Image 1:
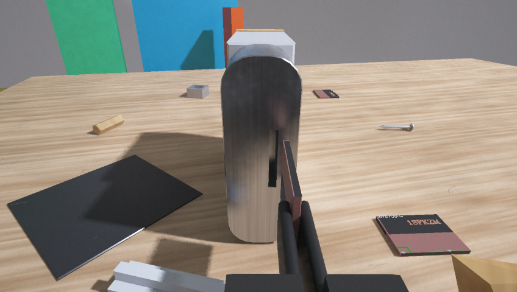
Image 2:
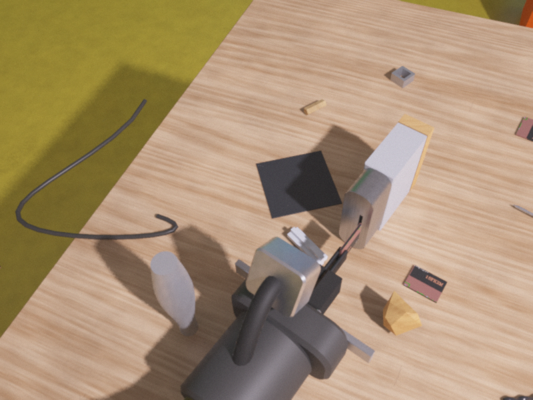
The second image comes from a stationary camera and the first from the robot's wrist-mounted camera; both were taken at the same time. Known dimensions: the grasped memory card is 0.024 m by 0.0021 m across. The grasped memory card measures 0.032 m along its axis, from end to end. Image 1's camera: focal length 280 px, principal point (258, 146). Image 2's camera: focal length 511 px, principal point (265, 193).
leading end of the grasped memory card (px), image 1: (284, 170)
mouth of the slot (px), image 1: (273, 160)
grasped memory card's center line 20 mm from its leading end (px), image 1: (290, 204)
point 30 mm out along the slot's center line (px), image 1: (278, 211)
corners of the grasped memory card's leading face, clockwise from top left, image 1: (282, 140), (289, 140), (285, 197), (280, 197)
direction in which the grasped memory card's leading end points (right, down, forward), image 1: [0.00, -0.44, 0.90]
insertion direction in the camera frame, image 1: [0.00, -0.44, 0.90]
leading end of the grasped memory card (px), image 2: (359, 231)
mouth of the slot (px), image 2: (359, 223)
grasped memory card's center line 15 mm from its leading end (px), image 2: (350, 242)
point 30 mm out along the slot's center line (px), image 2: (341, 247)
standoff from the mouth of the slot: 0.7 cm
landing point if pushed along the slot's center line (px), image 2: (363, 225)
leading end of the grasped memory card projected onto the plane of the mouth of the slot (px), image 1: (282, 161)
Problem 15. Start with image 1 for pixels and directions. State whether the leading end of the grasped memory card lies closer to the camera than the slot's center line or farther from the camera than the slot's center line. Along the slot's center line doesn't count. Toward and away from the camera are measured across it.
farther
